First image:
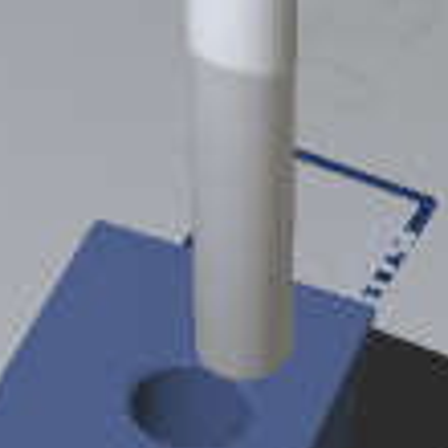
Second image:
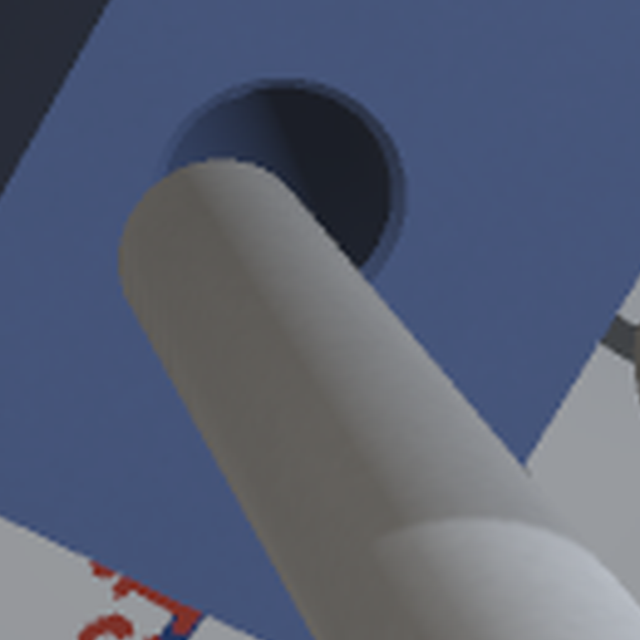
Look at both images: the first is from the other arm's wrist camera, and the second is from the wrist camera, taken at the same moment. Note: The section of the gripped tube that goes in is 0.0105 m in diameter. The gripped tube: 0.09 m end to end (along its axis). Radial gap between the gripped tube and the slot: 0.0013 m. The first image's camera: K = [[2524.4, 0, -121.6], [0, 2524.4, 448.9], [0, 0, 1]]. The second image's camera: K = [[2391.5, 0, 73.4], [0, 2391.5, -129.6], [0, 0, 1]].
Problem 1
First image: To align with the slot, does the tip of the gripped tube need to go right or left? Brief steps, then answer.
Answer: Tip at (244, 349), slot at (191, 403)
Gap along the axis ≈ 8.7 mm
Pushed straight in, it lands at (234, 405)
Its miss has a component of 42.5 px right
Scale that way ≈ 9.05 px/mm
Offset = 42.5 / 9.05 = 4.7 mm
Final answer: Left

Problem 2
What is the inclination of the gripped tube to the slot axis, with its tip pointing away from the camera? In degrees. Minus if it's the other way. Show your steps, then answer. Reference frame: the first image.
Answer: If it were straight, the gripped tube would be seen about 47° from end-on
It's seen about 44° from end-on
Its rear end leans 47 - 44 = 3° towards the camera, so its tip points away from the camera
Final answer: 3

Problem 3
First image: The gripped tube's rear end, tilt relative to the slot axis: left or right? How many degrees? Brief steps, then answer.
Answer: Tip at (244, 349)
30 mm back along its center line: (242, 140)
If it were straight, that would be at (282, 134)
The difference has a component of 38.7 px left
At about 10.06 px/mm, that's 38.7 / 10.06 = 3.8 mm
Its rear end leans asin(3.8 / 30) = 7° that way, so its tip points right
Final answer: Left, 7 deg
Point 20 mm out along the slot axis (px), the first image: (212, 270)
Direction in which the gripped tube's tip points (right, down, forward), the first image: [0.11, 0.67, 0.74]
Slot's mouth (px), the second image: (278, 201)
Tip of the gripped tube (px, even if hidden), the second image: (210, 248)
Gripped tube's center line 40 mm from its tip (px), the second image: (461, 614)
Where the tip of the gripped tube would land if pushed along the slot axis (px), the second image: (196, 193)
